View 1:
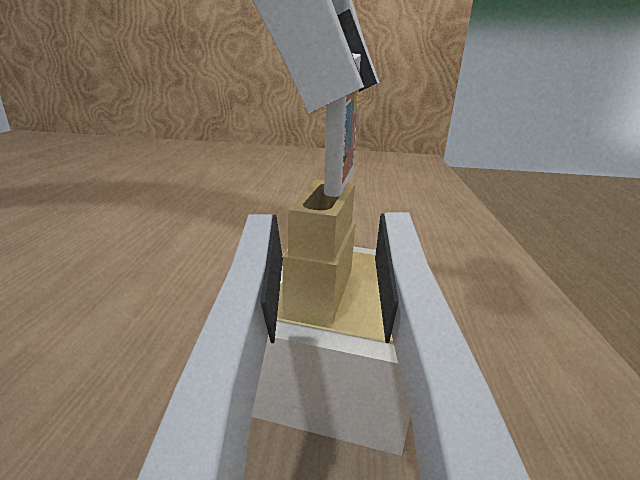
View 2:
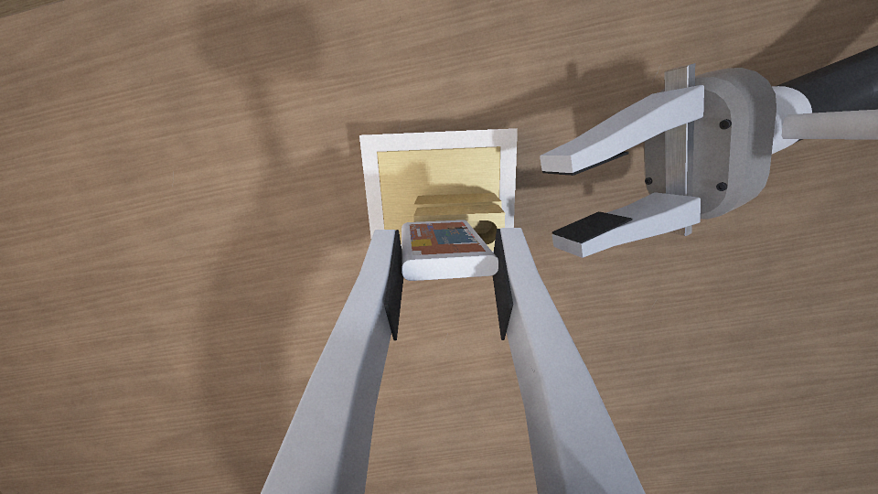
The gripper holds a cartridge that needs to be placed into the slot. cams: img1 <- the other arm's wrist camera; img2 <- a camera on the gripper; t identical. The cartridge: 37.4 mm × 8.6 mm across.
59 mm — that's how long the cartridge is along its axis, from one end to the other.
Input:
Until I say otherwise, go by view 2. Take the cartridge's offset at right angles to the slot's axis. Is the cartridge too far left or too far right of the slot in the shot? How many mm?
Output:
Left, 13.4 mm

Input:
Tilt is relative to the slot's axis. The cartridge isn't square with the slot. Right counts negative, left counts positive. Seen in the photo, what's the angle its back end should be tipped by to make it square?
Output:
8°

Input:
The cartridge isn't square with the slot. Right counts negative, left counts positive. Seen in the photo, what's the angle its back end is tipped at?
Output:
-8°

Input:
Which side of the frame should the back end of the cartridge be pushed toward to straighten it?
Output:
Left

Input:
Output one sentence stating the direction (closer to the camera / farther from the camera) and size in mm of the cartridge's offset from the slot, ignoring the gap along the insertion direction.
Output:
The cartridge is 4.3 mm closer to the camera.
